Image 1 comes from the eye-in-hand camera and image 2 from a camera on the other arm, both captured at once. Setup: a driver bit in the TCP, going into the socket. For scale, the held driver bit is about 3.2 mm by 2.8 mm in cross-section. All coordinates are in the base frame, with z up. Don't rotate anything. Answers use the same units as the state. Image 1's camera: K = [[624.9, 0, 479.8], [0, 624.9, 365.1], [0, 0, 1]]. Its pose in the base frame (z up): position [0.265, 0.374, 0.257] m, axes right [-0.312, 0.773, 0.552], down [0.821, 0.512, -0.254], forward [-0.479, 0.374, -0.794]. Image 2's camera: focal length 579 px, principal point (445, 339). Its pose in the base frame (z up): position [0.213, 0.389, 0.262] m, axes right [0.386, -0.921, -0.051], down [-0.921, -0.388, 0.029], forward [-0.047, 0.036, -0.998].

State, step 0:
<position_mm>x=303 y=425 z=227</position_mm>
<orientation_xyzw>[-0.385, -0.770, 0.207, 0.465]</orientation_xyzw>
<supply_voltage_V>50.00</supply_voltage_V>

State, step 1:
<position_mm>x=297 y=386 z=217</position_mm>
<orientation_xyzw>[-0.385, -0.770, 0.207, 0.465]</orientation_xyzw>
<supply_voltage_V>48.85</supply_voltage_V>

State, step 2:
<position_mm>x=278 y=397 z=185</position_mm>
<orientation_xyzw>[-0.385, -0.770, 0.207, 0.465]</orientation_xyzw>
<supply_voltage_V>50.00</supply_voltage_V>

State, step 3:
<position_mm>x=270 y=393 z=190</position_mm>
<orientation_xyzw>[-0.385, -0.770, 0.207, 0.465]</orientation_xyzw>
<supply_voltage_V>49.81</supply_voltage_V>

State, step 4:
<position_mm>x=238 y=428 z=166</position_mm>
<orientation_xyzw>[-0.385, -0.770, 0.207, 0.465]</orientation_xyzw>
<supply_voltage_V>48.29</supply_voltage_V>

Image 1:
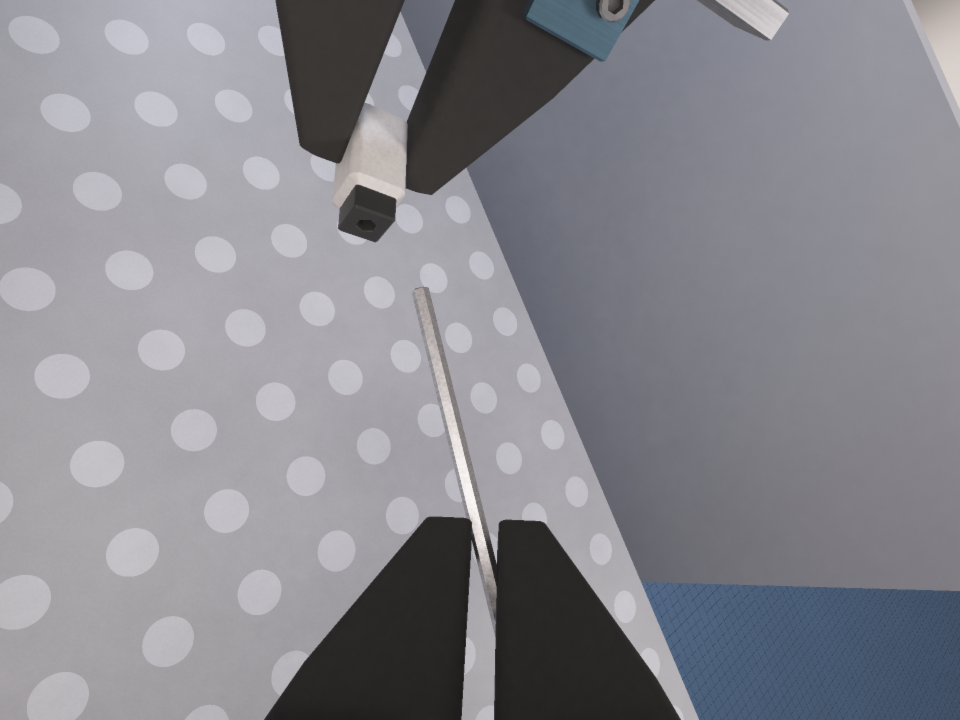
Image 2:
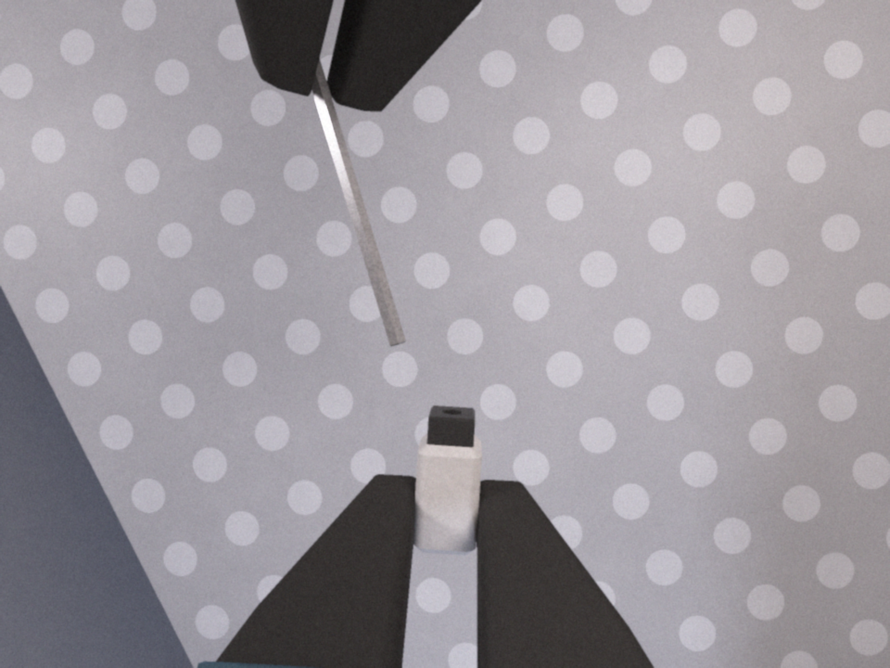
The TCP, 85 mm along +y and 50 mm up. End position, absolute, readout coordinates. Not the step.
x=238 y=513 z=216
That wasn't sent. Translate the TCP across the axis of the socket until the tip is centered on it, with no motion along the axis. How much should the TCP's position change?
x=3 y=-9 z=-3
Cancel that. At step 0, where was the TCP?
x=303 y=425 z=227
